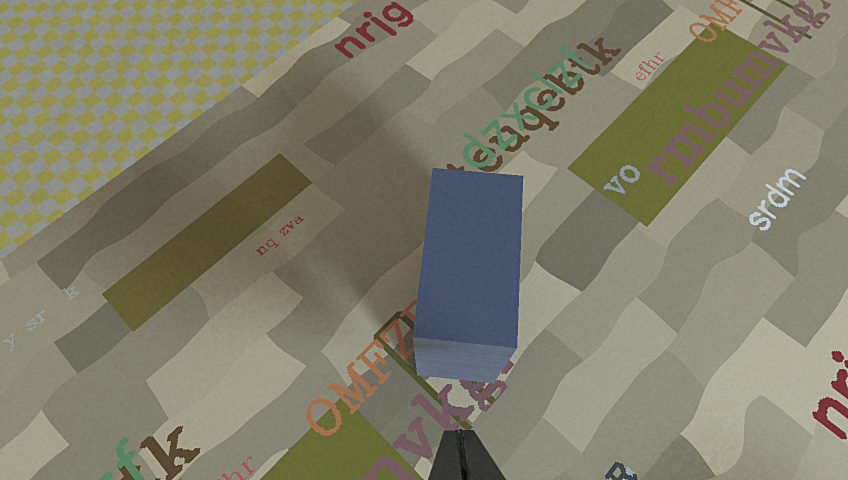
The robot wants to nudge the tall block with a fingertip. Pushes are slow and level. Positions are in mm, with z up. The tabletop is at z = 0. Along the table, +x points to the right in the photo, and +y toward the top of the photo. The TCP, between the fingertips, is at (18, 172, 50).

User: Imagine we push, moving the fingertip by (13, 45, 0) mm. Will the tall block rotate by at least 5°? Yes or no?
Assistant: Yes

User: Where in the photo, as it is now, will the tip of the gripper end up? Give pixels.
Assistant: (491, 322)

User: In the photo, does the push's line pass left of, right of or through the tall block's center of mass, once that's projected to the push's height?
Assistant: Right of it
